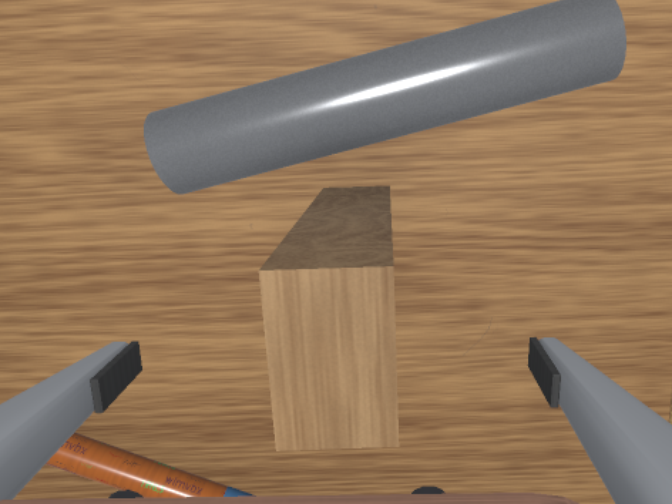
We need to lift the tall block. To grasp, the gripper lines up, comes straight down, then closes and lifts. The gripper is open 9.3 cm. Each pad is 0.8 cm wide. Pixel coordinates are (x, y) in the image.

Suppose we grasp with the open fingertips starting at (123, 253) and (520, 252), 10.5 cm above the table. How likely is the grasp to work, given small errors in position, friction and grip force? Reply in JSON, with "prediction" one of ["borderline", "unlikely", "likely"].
{"prediction": "borderline"}
